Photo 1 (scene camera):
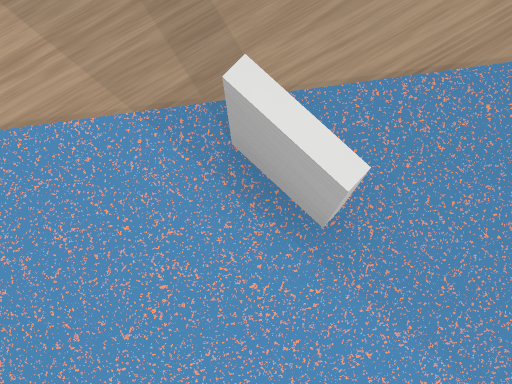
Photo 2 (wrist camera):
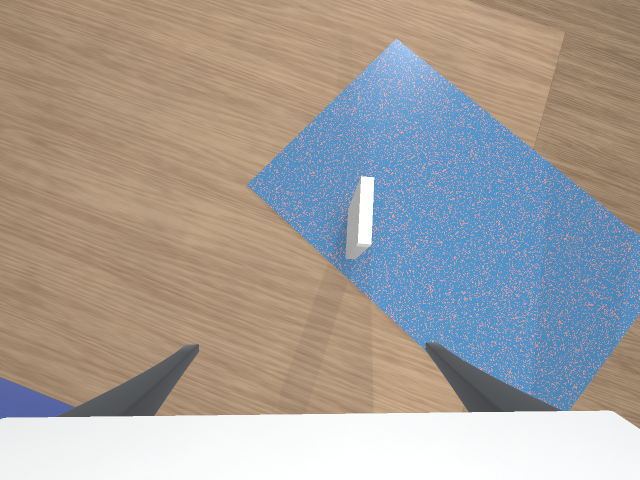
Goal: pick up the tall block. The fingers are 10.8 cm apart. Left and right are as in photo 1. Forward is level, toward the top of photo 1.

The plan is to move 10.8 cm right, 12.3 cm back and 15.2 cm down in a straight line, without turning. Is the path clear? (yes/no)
yes
